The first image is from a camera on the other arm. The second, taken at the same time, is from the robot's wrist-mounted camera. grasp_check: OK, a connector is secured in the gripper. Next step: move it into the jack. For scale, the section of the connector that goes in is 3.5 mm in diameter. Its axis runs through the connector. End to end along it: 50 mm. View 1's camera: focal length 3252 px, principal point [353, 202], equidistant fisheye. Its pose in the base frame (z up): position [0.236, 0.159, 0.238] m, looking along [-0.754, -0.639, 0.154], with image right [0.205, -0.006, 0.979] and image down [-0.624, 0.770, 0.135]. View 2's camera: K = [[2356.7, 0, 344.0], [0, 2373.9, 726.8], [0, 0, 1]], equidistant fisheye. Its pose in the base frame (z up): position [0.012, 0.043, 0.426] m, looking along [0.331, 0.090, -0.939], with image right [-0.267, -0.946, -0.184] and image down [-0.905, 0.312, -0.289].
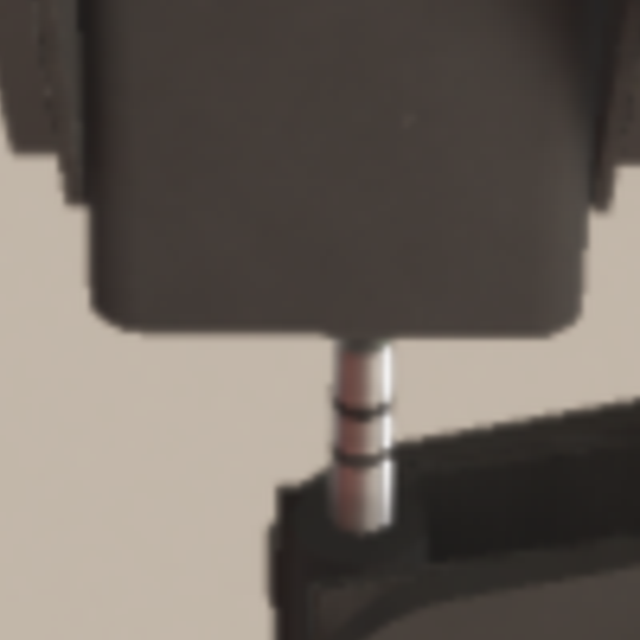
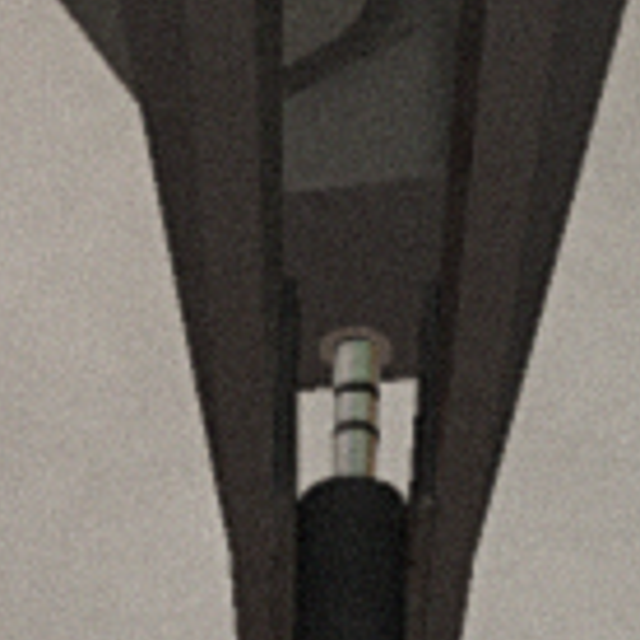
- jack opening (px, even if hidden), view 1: [197, 253]
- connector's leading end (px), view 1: [363, 328]
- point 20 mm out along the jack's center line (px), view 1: [202, 535]
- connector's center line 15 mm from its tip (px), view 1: [358, 533]
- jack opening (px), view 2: [355, 349]
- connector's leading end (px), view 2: [358, 348]
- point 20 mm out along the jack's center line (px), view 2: [348, 561]
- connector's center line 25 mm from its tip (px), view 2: [348, 636]
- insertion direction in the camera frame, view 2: [0.03, -0.89, 0.46]
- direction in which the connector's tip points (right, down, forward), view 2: [0.03, -0.89, 0.46]
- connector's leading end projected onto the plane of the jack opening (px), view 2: [361, 277]
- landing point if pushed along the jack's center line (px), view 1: [365, 227]
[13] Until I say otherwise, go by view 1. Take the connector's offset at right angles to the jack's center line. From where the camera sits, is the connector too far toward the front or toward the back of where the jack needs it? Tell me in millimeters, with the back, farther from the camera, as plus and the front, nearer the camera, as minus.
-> +2.4 mm
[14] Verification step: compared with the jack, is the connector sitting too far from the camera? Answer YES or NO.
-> YES
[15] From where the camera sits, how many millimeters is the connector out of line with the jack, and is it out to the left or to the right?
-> 9.1 mm, to the right
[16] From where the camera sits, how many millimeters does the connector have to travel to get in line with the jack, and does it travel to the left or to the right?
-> 9.1 mm, to the left
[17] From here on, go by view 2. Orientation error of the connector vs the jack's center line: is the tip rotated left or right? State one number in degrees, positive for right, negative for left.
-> 0
